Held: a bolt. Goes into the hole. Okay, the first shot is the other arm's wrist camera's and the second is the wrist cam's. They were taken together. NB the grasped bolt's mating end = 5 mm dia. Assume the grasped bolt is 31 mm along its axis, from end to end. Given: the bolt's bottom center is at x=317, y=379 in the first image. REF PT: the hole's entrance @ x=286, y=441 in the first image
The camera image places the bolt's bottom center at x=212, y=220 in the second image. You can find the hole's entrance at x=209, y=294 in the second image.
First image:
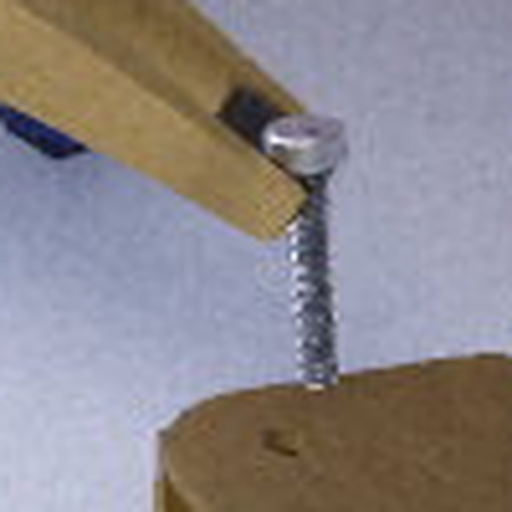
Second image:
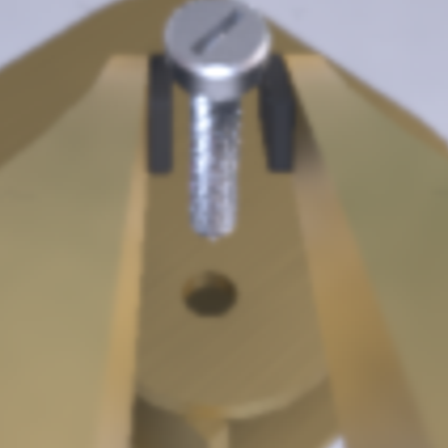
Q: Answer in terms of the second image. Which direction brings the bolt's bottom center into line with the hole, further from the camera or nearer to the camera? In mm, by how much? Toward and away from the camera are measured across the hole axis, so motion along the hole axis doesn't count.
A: Nearer, 3.3 mm

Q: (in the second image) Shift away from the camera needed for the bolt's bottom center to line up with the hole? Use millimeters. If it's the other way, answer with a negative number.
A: -3.3

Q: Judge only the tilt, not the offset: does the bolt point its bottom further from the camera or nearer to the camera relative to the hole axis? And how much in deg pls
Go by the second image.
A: Further, 6.6 deg

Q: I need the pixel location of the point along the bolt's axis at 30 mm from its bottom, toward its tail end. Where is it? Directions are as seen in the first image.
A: x=304, y=139

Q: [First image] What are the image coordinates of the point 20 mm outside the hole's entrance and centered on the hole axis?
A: x=296, y=289

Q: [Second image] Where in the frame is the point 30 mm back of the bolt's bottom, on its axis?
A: x=217, y=42

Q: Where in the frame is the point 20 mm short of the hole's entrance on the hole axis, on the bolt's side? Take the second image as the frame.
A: x=213, y=177

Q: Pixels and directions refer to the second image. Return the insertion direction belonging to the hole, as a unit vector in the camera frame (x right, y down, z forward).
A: [-0.01, 0.73, 0.68]

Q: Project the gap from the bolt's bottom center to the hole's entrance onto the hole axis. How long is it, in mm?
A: 9.0 mm

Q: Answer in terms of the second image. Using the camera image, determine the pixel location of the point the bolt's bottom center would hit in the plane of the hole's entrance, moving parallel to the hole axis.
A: x=211, y=270

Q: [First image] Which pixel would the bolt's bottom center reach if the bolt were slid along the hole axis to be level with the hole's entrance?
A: x=312, y=448
